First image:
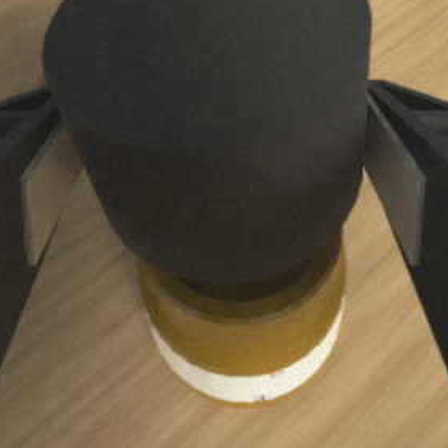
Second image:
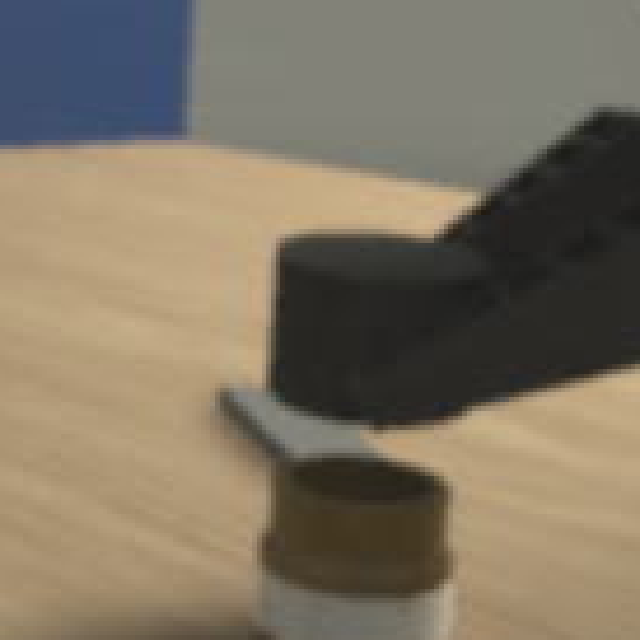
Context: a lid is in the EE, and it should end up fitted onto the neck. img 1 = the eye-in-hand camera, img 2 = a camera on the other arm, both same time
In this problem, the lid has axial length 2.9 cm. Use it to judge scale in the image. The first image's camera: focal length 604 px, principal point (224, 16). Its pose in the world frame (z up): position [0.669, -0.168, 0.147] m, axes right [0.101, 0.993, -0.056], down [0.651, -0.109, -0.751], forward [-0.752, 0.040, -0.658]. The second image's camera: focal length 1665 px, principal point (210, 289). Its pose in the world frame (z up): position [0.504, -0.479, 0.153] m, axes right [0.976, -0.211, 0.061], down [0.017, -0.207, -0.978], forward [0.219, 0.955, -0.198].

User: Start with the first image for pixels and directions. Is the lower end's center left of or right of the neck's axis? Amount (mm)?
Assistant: Left, 0.8 mm
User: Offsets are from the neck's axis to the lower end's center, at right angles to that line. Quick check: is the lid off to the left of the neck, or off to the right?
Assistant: It's off to the left.
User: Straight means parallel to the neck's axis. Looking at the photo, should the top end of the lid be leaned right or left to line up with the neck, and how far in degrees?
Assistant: Right, 3°
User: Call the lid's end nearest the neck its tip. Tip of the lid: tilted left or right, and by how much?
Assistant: Right by 3°
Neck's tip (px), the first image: (238, 216)
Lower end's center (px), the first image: (229, 155)
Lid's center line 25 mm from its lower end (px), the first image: (208, 42)
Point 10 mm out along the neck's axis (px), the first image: (236, 184)
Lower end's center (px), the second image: (369, 394)
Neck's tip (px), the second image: (361, 479)
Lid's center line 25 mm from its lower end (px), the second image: (379, 275)
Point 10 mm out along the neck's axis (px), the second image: (365, 433)
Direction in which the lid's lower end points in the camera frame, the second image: [-0.06, 0.96, 0.26]
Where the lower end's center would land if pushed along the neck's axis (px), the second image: (362, 481)
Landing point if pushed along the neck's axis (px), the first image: (234, 216)
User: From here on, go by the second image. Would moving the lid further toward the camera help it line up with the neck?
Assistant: No
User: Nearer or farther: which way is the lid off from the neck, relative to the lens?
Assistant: Nearer
